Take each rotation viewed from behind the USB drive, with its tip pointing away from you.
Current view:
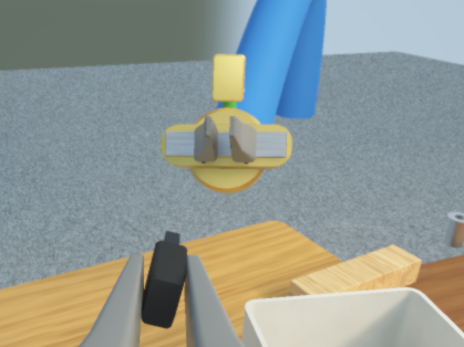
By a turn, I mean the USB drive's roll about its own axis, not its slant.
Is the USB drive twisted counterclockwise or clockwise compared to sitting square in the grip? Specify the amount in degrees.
clockwise, 12°
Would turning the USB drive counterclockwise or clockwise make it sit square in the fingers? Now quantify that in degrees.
counterclockwise, 12°
